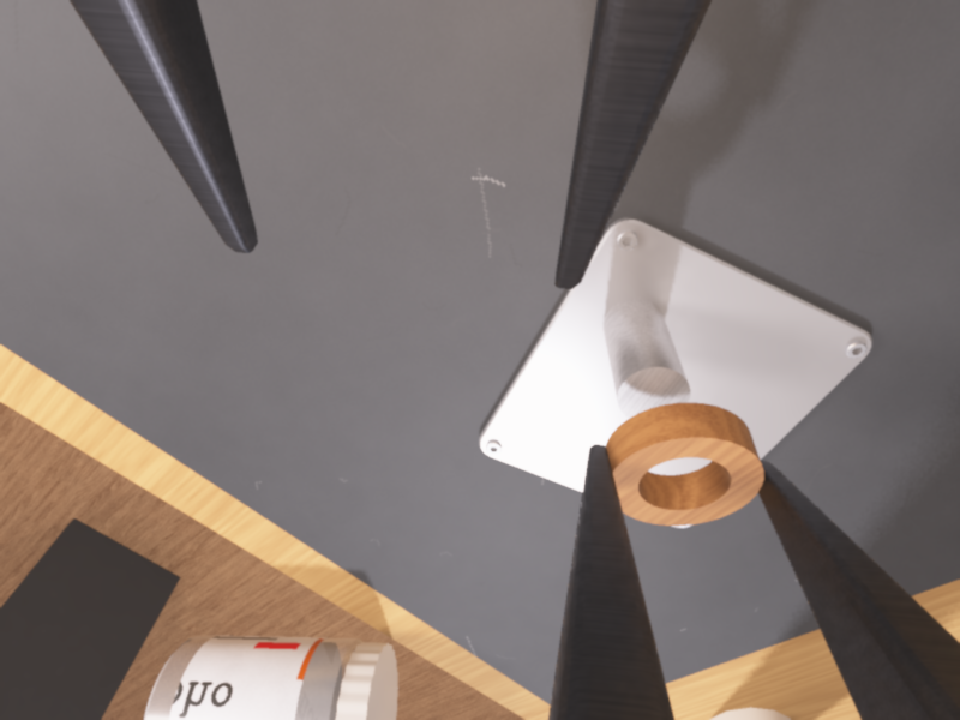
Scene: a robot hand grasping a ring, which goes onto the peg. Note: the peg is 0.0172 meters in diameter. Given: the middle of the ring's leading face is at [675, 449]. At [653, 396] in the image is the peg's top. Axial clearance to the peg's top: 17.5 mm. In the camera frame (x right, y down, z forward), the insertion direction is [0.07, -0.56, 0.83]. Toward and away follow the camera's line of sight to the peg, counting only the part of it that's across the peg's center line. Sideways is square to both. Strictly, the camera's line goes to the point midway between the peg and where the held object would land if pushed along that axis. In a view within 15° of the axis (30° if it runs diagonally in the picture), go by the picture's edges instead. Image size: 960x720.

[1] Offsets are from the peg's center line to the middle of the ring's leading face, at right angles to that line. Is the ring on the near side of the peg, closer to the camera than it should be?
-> No
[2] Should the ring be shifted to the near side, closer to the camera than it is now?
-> Yes
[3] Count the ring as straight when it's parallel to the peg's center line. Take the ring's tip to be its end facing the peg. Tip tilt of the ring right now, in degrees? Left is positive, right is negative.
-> -2.9°
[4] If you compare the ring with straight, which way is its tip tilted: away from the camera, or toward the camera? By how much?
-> Toward the camera, 8.8 degrees
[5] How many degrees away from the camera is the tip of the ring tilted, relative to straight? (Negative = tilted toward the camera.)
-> -8.8°
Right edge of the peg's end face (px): [690, 387]
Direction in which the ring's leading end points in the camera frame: [0.06, -0.68, 0.73]
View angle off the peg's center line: 38.9°
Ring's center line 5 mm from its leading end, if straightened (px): [680, 465]
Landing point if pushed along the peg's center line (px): [661, 400]
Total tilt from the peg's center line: 9.2°
